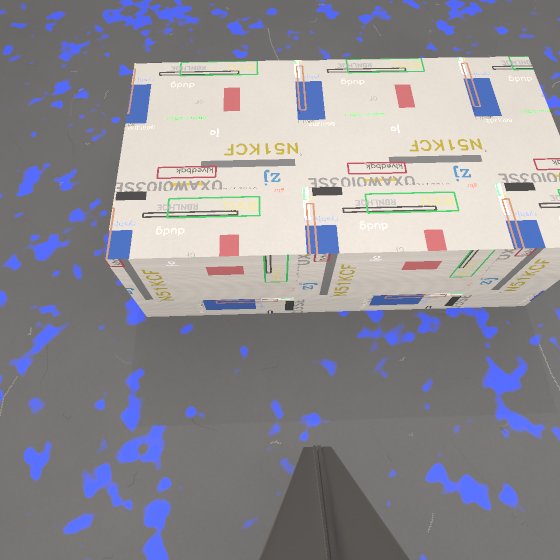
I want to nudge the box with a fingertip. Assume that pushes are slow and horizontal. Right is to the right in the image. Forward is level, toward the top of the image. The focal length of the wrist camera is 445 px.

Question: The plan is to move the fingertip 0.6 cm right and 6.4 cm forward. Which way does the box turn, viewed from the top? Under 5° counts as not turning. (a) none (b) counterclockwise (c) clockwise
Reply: a

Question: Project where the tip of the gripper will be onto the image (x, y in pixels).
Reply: [327, 239]

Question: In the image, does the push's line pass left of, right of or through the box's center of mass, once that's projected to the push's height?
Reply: Through it
